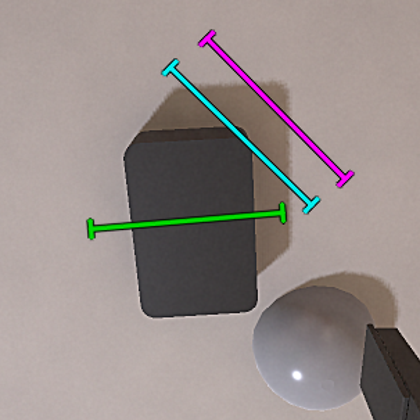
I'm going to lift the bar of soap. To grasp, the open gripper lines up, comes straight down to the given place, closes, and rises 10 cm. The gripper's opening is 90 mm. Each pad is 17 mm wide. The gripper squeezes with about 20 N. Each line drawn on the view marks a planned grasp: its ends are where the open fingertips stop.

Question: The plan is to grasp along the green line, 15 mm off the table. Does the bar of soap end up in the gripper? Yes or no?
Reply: Yes
